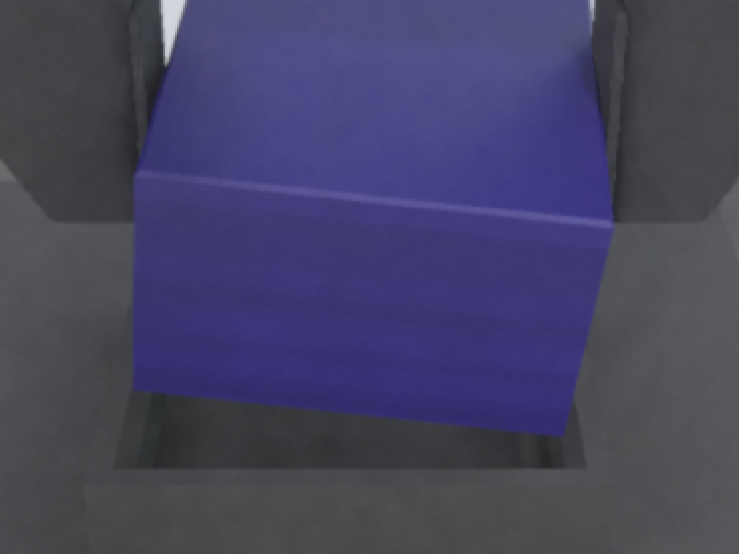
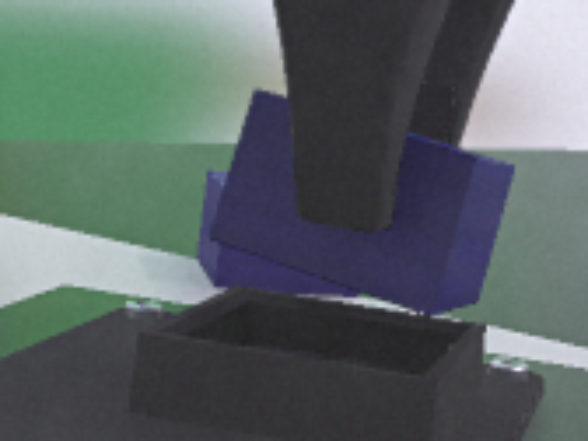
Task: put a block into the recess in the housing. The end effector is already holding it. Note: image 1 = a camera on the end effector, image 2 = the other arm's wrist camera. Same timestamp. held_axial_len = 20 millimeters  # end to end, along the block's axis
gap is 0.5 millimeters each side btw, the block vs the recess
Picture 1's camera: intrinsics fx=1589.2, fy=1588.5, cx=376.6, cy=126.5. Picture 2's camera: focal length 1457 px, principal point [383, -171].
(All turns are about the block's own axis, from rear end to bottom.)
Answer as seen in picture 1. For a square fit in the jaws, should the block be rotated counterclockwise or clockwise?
Counterclockwise

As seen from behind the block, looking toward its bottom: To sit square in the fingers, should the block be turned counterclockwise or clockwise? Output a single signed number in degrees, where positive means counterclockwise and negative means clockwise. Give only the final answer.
3
